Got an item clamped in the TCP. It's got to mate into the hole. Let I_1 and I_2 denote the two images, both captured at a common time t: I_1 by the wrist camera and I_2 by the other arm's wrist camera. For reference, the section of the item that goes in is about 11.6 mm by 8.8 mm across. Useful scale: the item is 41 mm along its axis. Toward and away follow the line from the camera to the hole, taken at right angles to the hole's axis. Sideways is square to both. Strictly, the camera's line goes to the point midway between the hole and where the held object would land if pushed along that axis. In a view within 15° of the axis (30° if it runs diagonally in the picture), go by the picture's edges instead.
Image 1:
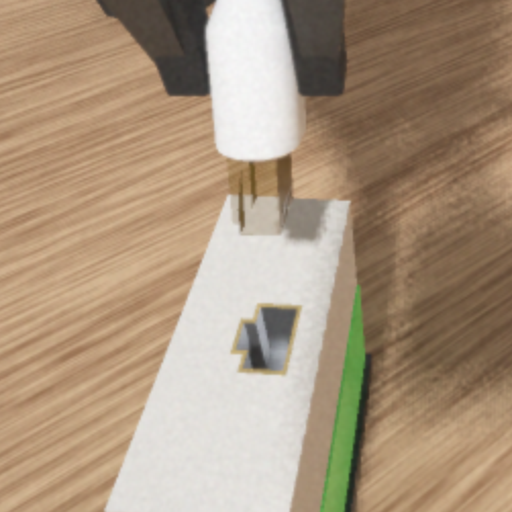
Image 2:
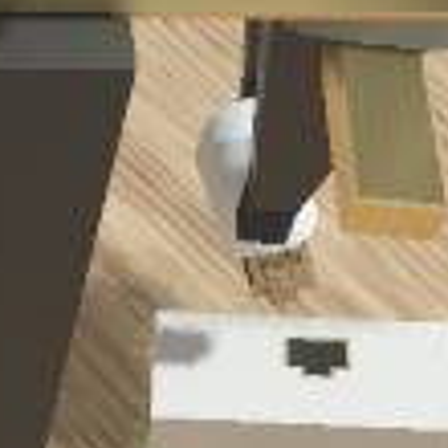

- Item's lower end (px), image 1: (268, 217)
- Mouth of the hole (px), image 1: (271, 337)
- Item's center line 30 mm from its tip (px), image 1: (257, 51)
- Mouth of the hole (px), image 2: (317, 353)
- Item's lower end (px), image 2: (283, 280)
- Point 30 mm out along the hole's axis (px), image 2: (340, 250)
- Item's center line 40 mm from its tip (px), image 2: (239, 123)
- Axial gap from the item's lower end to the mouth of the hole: 21.4 mm
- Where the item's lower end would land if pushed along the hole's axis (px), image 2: (270, 351)
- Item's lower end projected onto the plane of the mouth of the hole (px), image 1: (282, 292)

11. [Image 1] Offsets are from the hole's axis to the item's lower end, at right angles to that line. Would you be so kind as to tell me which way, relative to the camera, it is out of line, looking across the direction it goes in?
Away from the camera

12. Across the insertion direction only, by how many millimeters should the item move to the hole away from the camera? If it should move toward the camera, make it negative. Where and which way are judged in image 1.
-8.6 mm
